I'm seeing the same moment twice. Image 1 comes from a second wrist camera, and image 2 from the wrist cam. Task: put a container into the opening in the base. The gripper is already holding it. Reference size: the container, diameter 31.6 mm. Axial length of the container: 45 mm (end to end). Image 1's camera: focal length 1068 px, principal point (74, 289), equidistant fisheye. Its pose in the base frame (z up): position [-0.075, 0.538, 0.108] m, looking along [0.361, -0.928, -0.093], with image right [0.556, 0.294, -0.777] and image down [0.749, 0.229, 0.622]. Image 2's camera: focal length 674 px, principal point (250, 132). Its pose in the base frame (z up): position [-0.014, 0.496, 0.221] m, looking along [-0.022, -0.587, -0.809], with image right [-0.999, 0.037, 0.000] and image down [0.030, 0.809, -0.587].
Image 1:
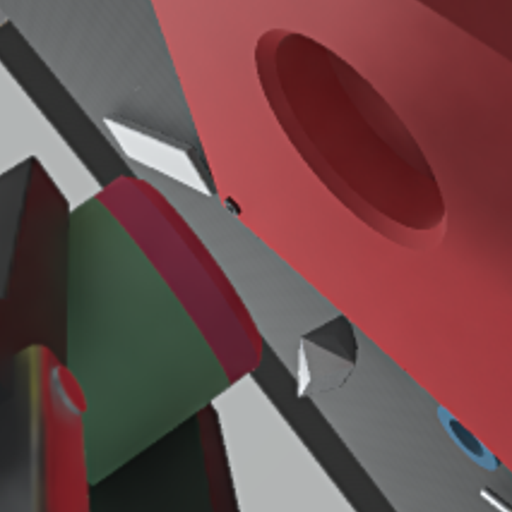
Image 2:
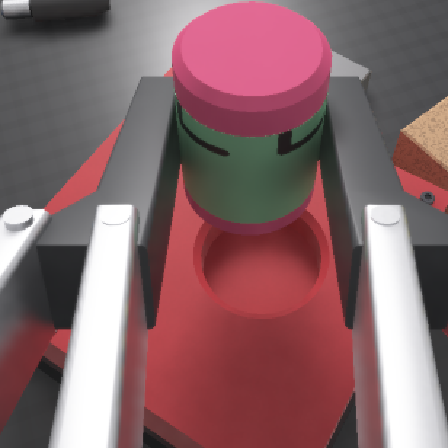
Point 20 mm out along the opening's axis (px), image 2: (262, 216)
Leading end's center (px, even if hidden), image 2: (248, 184)
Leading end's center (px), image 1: (200, 263)
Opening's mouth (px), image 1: (347, 142)
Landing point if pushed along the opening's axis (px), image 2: (249, 231)

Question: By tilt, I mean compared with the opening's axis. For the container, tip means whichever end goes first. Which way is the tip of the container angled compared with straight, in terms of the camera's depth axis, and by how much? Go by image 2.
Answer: Toward the camera, 5°

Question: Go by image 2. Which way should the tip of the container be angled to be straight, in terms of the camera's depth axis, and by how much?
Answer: Away from the camera, 5°
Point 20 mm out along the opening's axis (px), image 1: (235, 233)
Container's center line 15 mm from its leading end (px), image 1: (110, 328)
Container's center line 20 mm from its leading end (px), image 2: (250, 130)
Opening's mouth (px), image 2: (261, 252)
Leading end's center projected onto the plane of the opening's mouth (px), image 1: (333, 155)
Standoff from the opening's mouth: 24.6 mm

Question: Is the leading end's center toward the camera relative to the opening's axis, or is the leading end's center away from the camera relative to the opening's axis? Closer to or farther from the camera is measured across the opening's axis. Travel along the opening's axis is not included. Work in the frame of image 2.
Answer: Away

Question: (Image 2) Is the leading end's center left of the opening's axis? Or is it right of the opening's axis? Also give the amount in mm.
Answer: Left, 3.4 mm
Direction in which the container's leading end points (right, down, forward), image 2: [-0.01, 0.66, 0.75]
